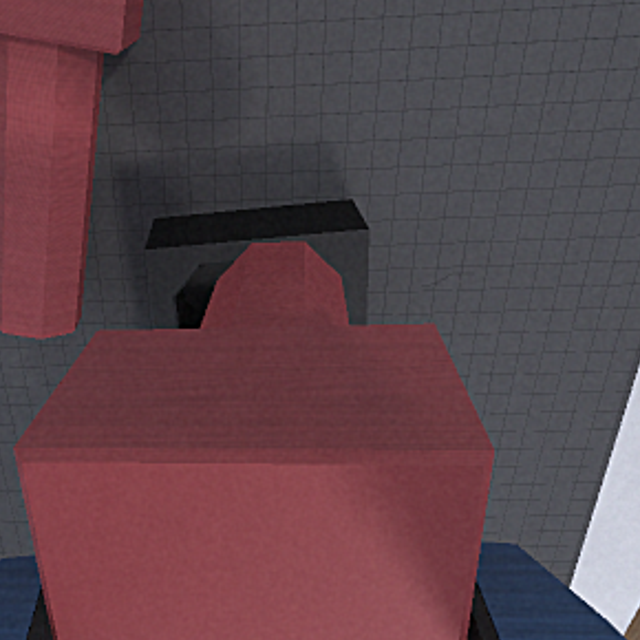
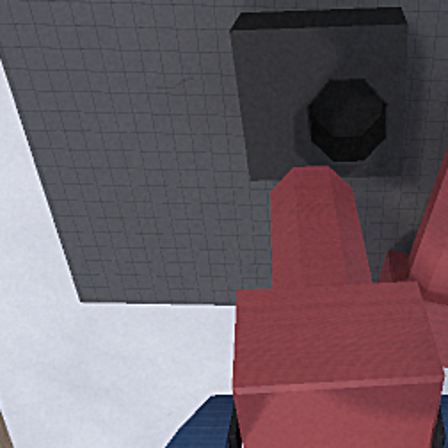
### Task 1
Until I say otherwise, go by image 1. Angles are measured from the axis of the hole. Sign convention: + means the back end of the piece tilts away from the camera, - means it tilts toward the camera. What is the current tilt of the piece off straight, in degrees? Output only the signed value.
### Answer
-4
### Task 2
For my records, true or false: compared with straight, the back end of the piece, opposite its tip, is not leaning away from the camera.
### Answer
True
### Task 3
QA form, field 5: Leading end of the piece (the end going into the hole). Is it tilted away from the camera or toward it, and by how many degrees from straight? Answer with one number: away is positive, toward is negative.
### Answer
4°
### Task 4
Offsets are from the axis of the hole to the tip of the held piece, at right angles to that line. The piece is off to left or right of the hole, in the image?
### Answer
Right
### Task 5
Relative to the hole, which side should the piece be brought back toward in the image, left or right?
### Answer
Left
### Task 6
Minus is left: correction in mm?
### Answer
-14 mm
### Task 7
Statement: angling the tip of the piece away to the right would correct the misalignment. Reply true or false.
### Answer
false
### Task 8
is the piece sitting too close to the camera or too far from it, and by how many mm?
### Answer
too close to the camera, 16 mm
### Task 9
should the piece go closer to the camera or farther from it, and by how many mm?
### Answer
farther from the camera, 16 mm
